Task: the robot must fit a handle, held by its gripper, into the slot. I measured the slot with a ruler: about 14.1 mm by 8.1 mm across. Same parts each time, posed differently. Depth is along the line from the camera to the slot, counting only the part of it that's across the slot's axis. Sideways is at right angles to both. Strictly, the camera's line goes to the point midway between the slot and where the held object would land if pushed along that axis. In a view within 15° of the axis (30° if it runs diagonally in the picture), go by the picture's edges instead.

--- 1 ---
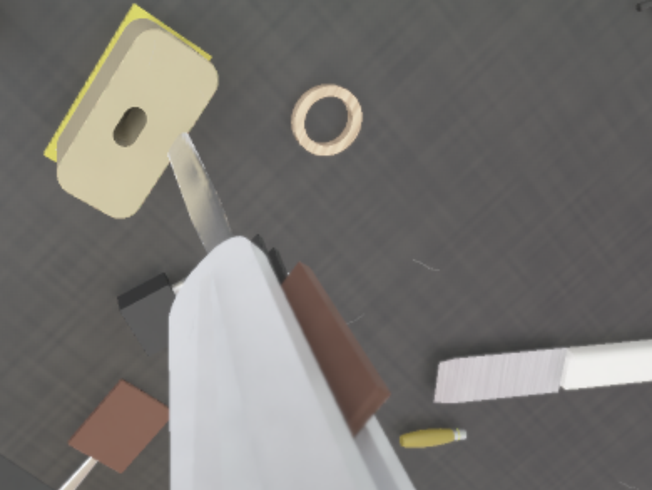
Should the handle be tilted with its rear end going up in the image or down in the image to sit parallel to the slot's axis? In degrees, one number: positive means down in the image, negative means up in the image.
-2
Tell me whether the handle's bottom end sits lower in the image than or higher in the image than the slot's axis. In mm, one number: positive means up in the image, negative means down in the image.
-4
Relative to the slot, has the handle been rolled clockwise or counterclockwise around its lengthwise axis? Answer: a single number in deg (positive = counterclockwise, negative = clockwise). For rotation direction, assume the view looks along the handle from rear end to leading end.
1
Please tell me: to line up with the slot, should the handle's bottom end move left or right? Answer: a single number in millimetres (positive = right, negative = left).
-15
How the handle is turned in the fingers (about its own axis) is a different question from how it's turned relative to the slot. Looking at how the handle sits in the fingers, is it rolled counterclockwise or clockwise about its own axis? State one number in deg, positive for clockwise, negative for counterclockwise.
-9
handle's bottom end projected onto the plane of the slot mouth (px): (174, 137)
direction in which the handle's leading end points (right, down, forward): [-0.14, -0.42, 0.90]
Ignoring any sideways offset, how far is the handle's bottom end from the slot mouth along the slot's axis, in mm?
Unclear from nearly end-on: about 4 to 30 mm. A look from the side would help.

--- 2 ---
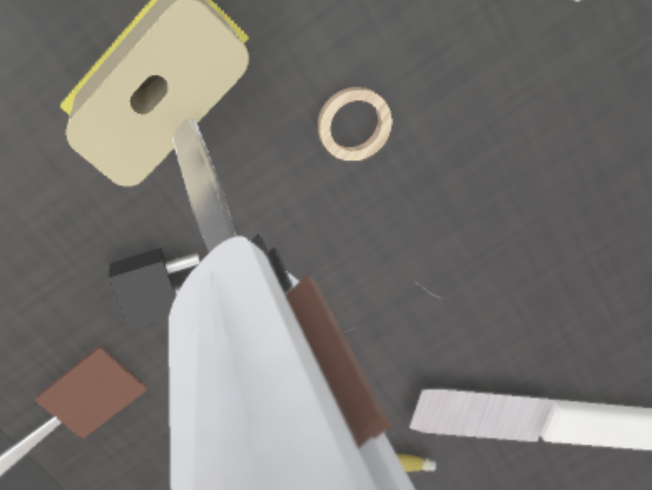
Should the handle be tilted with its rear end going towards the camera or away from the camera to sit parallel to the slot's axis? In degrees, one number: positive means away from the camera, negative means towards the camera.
-2
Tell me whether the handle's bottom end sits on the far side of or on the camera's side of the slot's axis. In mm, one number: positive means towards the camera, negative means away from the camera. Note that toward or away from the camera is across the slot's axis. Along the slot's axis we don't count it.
-12
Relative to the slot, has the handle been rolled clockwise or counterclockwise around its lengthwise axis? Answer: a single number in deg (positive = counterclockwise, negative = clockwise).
1
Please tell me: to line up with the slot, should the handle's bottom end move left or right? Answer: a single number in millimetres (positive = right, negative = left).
-9
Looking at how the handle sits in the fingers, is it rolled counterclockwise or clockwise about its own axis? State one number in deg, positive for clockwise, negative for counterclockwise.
0
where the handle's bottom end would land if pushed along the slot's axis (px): (182, 126)
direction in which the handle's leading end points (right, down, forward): [-0.12, -0.47, 0.87]
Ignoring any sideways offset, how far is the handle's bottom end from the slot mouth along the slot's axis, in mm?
Unclear from nearly end-on: about 0 to 23 mm. A look from the side would help.

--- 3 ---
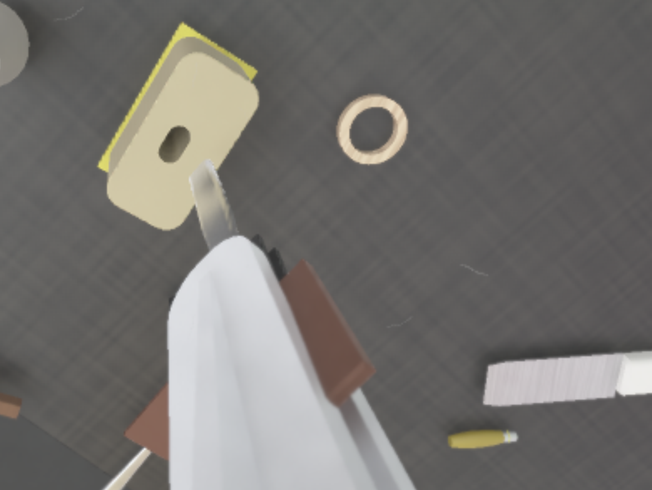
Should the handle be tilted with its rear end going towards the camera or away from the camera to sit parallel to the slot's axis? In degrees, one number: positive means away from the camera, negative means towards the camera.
4
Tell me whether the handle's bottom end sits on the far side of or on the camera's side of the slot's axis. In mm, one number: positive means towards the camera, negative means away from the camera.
-6
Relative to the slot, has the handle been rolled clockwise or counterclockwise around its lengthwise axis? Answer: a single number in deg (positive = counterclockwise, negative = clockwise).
-10
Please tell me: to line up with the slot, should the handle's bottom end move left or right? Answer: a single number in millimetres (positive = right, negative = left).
-7
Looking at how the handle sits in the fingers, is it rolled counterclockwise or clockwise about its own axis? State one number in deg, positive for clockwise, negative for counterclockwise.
0
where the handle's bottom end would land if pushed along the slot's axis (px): (196, 155)
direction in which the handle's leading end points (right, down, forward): [-0.07, -0.34, 0.94]
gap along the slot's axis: 16 mm

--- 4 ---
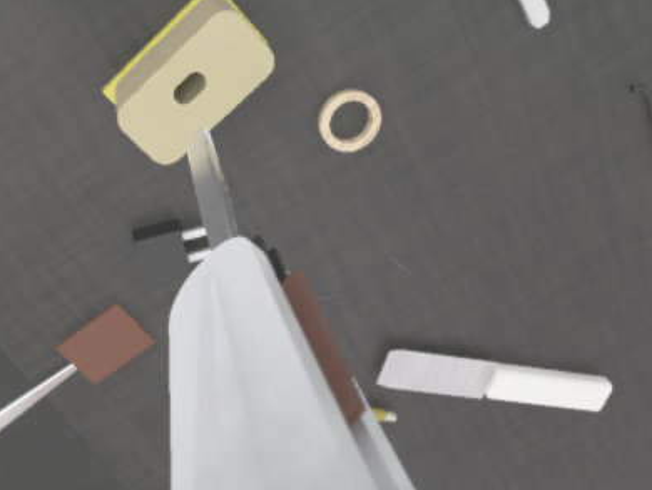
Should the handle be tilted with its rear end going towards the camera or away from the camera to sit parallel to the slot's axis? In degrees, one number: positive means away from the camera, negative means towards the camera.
3
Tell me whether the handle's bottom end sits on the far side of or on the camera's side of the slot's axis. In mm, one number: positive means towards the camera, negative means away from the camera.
-1
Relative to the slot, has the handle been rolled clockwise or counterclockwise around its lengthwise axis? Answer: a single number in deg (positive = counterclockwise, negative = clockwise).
12
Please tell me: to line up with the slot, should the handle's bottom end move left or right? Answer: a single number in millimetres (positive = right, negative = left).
4
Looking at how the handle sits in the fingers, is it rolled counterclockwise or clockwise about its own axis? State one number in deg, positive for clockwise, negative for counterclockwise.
-7
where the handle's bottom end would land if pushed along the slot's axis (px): (181, 96)
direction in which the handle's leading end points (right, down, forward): [-0.08, -0.44, 0.89]
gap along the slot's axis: 47 mm

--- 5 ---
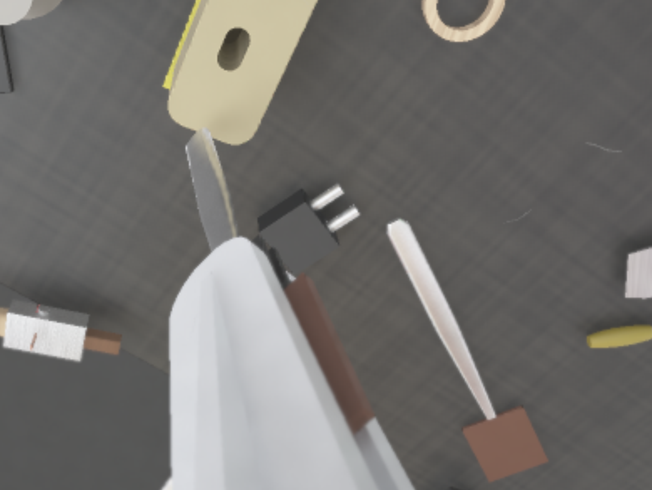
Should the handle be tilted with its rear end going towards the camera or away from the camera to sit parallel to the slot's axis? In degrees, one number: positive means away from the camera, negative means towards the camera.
4
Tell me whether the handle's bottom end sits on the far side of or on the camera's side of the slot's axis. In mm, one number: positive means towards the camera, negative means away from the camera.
-26
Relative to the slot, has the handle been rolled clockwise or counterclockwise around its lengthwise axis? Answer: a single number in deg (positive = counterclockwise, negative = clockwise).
-20
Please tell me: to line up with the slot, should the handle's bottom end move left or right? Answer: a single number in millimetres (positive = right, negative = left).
11
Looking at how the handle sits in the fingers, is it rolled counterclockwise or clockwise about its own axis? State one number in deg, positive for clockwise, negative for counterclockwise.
0
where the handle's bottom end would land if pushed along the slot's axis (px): (197, 128)
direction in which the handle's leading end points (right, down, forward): [-0.08, -0.44, 0.89]
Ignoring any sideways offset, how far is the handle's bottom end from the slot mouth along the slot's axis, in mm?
Unclear from nearly end-on: about 4 to 30 mm. A look from the side would help.

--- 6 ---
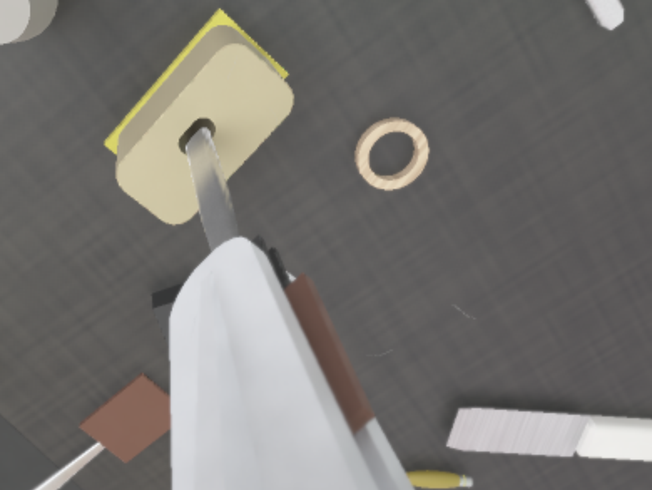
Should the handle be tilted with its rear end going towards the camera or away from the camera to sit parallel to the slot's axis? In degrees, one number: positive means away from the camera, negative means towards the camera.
0
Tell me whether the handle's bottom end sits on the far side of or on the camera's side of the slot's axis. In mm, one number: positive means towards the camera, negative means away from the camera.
0
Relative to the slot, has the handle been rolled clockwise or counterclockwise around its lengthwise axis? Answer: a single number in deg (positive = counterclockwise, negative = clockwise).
0
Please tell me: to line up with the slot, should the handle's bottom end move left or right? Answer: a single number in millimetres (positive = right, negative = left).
0
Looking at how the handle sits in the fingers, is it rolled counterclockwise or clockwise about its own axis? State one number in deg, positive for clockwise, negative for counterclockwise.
0
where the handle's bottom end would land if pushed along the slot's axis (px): (196, 136)
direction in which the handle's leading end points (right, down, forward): [-0.08, -0.44, 0.89]
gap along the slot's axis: 0 mm

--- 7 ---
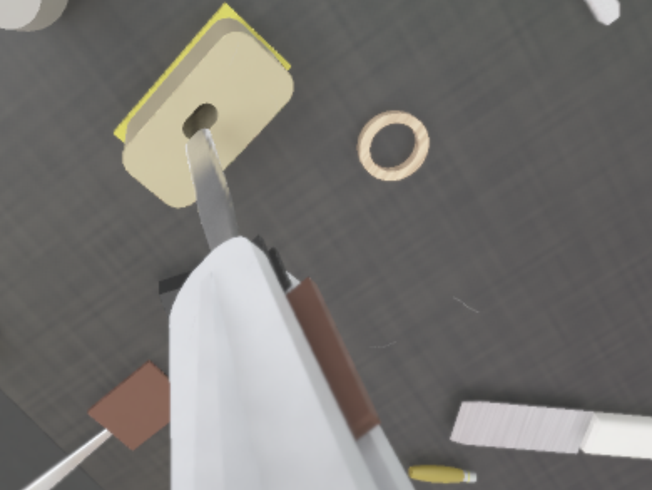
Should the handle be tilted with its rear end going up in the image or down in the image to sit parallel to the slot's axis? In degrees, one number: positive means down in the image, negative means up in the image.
-2
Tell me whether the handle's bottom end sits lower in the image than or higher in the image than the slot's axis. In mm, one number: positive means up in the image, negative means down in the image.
-2
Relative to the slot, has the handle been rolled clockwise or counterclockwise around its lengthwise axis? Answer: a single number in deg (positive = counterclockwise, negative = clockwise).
-5
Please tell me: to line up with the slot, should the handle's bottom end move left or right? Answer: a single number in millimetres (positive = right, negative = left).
2
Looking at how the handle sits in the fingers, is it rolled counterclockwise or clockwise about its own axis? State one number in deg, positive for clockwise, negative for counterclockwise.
5
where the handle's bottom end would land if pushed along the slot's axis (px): (195, 127)
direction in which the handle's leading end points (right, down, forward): [-0.08, -0.44, 0.89]
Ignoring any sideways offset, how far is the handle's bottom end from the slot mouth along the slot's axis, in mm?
Unclear from nearly end-on: about 8 to 35 mm. A look from the side would help.
